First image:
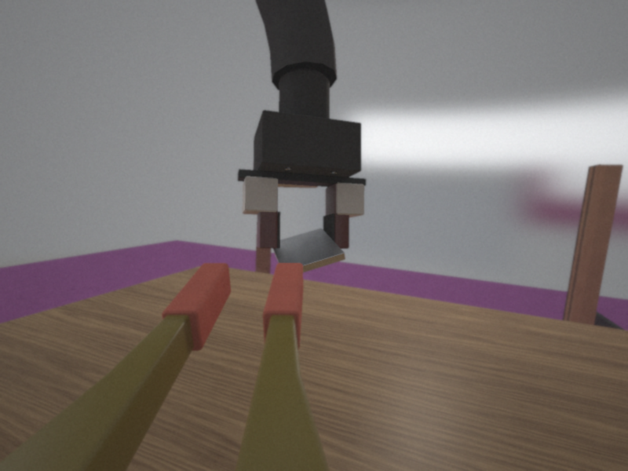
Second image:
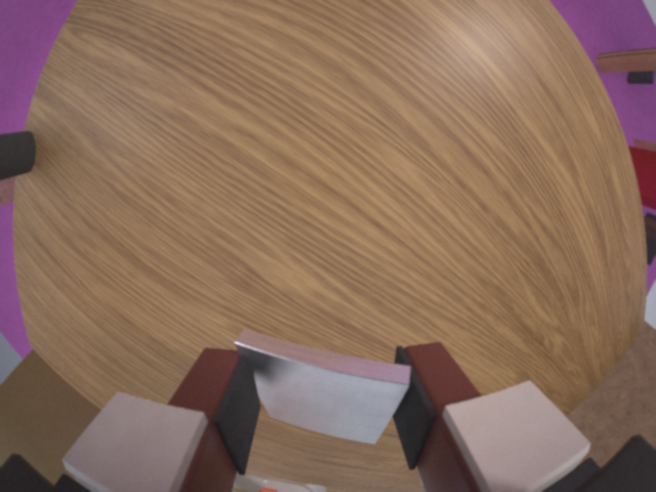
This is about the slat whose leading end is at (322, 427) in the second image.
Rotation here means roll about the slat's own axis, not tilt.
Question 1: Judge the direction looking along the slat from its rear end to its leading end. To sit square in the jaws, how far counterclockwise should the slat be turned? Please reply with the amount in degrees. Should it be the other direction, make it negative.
18.0
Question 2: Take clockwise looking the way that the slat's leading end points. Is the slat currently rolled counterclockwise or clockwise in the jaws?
Clockwise
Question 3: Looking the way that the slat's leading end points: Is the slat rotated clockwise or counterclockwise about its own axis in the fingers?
Clockwise
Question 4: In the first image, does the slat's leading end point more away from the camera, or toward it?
Toward
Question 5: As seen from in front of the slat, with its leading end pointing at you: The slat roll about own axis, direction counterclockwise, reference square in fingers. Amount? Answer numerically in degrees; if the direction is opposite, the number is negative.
18.0
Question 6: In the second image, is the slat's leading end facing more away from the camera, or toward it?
Away
